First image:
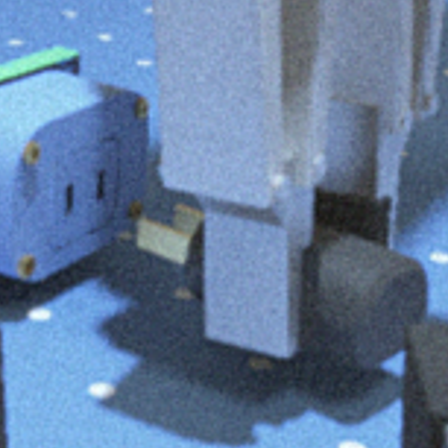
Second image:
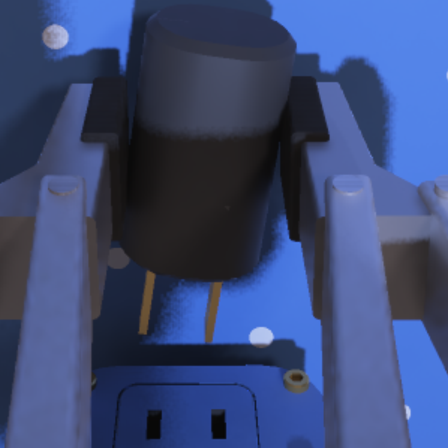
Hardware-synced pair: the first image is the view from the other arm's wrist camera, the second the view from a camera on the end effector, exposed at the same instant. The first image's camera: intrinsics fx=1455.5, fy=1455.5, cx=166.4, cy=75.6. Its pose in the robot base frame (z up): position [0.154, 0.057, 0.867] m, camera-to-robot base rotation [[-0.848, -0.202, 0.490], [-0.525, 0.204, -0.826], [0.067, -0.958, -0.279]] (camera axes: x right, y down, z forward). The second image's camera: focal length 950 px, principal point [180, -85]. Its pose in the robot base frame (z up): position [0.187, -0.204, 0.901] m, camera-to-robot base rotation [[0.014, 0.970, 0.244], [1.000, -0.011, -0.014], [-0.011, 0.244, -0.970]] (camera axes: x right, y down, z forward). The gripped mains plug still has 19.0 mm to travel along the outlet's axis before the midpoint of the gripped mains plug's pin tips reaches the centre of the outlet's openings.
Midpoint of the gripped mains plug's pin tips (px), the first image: [157, 224]
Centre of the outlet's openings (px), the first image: [85, 192]
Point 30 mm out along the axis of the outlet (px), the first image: [195, 224]
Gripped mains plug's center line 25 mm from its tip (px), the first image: [244, 257]
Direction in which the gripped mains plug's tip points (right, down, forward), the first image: [-0.76, -0.23, 0.61]
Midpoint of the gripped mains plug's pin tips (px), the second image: [175, 328]
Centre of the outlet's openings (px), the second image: [186, 424]
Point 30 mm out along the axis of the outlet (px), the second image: [184, 291]
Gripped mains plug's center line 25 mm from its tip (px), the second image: [193, 216]
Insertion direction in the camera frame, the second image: [0.01, 0.97, 0.24]
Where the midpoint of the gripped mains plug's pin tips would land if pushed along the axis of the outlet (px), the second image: [177, 410]
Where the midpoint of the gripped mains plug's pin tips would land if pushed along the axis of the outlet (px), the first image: [89, 204]

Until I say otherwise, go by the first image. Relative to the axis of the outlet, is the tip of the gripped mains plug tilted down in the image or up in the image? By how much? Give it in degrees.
3° up

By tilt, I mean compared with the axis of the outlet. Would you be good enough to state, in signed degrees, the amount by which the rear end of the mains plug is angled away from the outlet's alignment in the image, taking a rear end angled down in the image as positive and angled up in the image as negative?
+3°

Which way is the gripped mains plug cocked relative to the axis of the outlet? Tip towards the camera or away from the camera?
Away

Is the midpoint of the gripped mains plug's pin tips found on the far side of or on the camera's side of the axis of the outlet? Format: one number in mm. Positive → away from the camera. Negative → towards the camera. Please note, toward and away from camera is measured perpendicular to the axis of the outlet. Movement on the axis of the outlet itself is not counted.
3.2

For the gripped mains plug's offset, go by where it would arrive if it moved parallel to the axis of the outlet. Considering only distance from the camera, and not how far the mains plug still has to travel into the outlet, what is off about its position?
It is too far from the camera

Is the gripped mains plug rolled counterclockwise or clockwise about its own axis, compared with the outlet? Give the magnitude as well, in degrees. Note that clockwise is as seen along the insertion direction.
1° clockwise

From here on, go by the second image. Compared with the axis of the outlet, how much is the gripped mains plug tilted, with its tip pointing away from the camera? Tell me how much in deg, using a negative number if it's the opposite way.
0

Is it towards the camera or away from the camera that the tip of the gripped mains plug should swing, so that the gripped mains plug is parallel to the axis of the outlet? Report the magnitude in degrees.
0°
